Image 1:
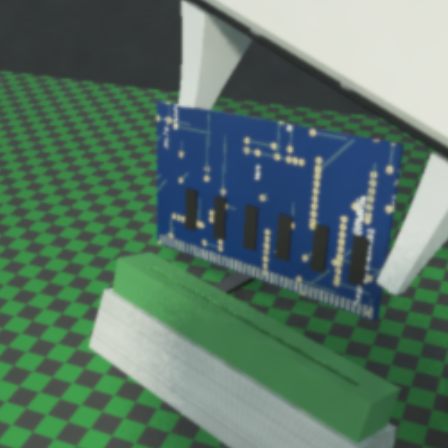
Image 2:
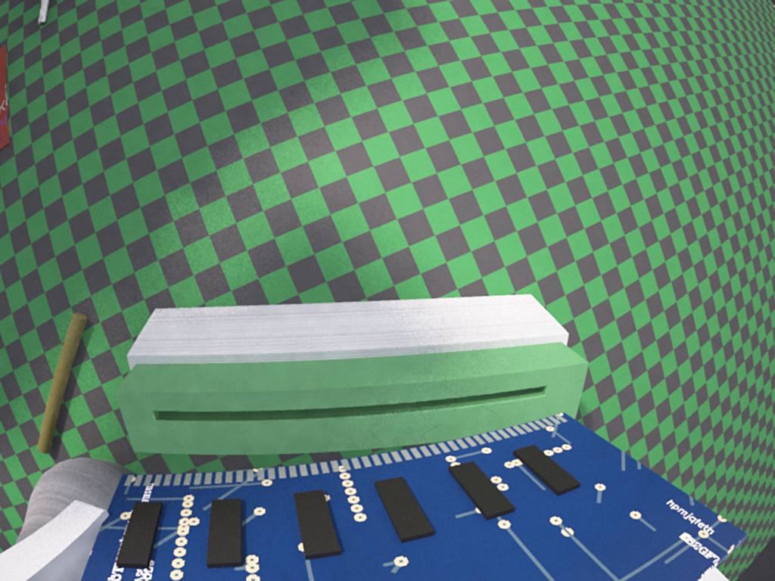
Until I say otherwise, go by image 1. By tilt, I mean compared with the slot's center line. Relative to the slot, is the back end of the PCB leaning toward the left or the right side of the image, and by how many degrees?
Toward the left side, 9 degrees
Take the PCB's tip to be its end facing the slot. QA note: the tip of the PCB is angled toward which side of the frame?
Right
